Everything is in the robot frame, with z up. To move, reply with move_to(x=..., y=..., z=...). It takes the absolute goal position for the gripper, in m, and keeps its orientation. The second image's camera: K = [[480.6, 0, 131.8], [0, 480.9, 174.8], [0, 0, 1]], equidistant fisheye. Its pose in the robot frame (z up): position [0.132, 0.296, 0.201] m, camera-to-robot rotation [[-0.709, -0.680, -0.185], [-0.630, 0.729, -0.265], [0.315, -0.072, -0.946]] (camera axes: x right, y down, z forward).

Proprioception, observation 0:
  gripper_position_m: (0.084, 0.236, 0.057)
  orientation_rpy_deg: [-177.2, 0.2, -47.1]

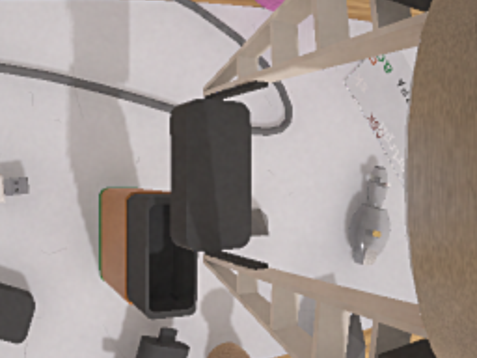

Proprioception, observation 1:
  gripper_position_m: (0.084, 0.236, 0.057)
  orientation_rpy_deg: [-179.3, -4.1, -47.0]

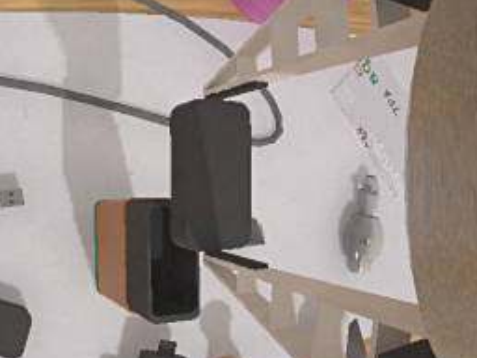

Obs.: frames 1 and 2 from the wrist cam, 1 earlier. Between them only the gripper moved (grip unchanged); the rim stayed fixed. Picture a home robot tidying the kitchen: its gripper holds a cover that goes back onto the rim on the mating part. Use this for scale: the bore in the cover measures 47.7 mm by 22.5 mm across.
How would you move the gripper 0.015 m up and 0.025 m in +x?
move_to(x=0.109, y=0.236, z=0.072)
